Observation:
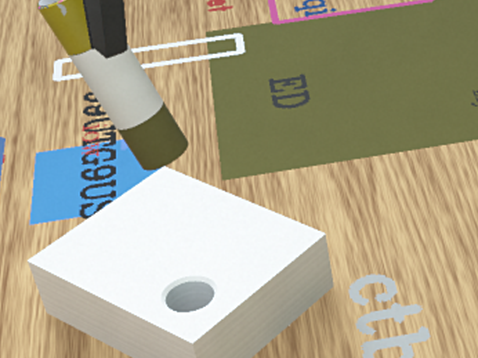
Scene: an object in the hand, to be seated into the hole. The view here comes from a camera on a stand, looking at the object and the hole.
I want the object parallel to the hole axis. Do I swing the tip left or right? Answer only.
Left

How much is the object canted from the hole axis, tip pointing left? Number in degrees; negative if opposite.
-17

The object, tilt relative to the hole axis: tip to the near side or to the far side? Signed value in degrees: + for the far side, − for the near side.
-11

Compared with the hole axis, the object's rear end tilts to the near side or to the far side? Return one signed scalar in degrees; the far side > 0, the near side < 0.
11

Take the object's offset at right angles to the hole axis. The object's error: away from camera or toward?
Toward the camera.

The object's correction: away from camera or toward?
Away from the camera.

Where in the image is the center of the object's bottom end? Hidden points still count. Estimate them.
(165,155)

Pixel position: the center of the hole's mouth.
(189,293)

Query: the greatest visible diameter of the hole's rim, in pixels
50

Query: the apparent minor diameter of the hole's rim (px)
31

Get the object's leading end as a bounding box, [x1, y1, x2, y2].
[142, 140, 189, 171]

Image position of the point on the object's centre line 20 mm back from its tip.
(126,93)

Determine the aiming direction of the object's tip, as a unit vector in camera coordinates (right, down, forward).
[0.38, 0.73, 0.57]

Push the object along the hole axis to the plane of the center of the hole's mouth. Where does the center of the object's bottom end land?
(204,307)
